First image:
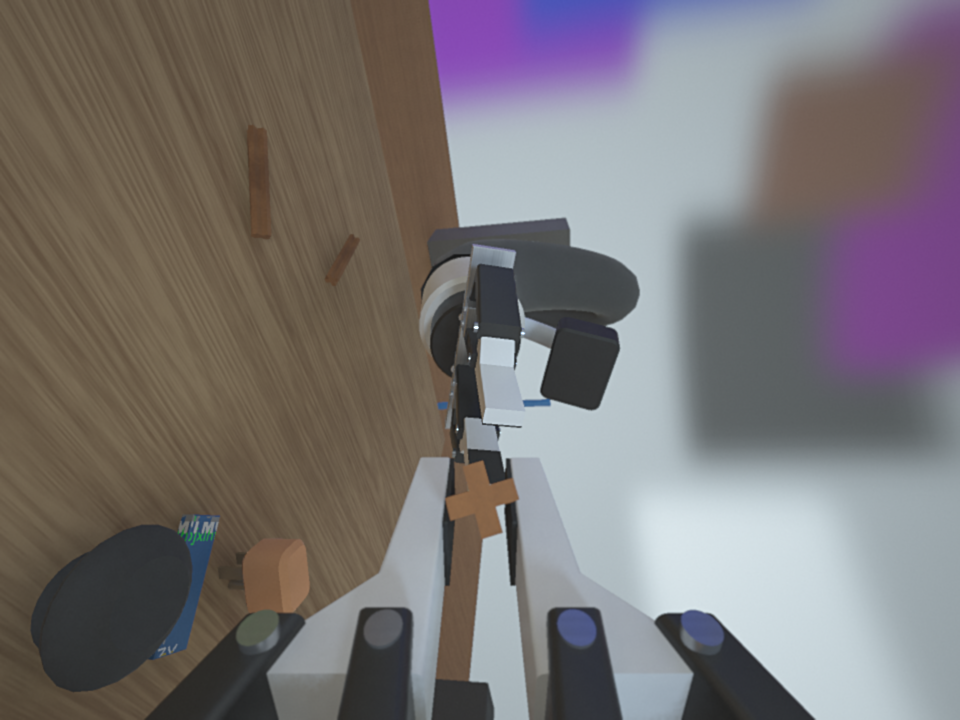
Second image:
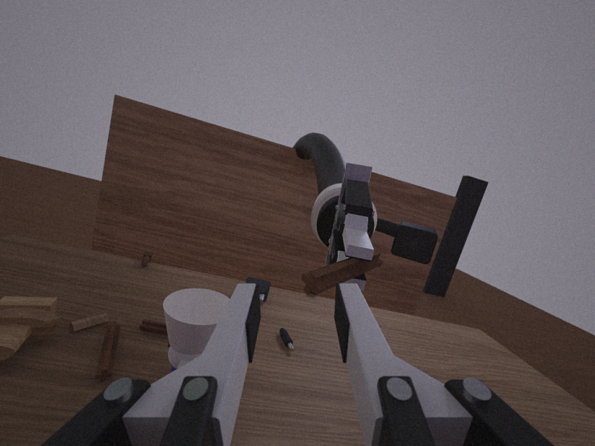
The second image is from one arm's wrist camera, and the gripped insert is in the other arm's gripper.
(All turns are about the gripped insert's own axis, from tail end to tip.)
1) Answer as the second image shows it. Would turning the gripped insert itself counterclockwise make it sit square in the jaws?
Yes

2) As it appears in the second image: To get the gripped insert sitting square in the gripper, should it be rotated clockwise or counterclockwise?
Counterclockwise
